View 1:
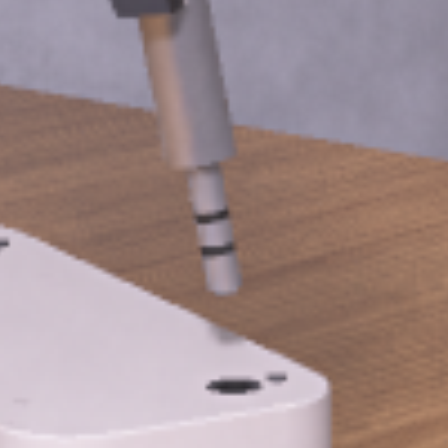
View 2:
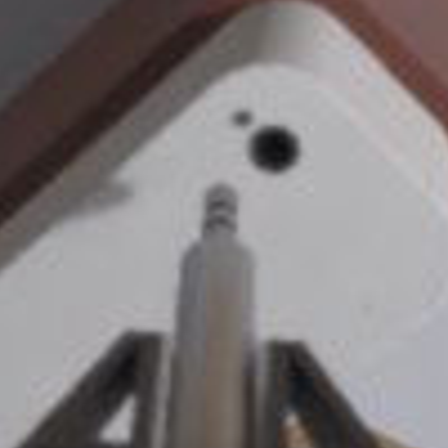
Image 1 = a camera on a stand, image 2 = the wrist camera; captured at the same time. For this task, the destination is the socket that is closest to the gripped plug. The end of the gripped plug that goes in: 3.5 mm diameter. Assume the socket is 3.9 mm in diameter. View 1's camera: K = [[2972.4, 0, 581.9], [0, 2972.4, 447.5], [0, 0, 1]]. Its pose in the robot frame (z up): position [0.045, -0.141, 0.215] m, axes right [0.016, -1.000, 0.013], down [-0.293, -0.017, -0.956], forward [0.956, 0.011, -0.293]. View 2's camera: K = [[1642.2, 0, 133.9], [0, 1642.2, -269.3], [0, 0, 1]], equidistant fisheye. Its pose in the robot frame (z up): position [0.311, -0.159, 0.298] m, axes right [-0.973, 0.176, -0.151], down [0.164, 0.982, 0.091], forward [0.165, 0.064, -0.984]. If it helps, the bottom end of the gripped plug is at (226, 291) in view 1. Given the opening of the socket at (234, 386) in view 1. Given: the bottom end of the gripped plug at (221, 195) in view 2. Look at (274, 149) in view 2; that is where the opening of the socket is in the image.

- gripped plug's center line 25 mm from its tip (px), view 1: (181, 50)
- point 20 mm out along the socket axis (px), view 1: (230, 191)
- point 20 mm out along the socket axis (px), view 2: (259, 219)
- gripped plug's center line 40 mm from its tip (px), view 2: (208, 434)
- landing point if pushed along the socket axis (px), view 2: (229, 166)
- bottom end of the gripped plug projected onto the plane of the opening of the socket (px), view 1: (228, 372)
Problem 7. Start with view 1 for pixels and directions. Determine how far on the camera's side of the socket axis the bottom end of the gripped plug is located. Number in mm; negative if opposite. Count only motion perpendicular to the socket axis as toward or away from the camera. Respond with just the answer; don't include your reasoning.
-5.1
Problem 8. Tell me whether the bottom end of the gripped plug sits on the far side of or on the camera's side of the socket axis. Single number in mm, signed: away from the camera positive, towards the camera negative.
5.1
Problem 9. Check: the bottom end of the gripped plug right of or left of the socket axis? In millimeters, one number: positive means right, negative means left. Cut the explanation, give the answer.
-0.6
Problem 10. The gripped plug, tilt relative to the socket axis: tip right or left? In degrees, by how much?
right, 9°
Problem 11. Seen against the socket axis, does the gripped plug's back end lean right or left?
left
